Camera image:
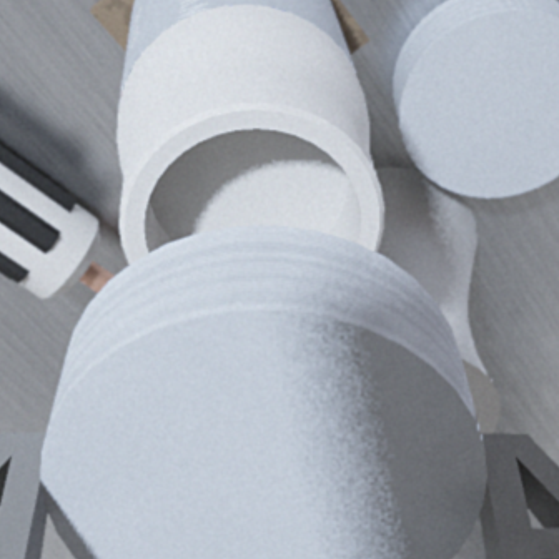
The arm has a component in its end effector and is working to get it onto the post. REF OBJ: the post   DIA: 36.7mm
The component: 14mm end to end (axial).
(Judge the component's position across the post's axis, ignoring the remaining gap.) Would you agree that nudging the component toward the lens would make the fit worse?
Yes

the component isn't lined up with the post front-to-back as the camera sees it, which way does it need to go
back, away from the camera
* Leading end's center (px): [263, 394]
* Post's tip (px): [252, 228]
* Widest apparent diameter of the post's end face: 254 px
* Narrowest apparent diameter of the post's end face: 220 px
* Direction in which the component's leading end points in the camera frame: [0.01, -0.57, 0.82]
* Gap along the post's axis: 39.9 mm
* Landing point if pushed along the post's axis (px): [245, 211]
